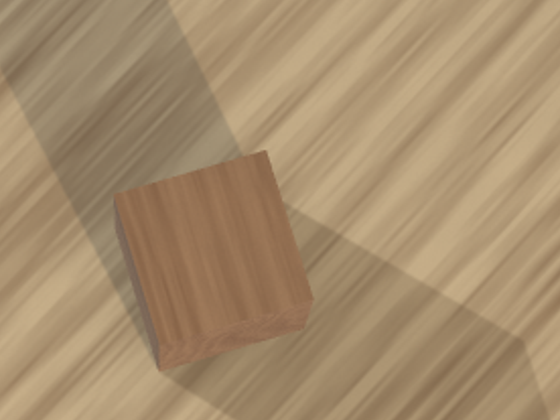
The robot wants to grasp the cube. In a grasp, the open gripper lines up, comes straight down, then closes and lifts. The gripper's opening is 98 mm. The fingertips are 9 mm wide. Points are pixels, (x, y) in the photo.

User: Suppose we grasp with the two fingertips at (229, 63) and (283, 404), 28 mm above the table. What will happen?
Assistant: It's held firmly, and lifts cleanly.
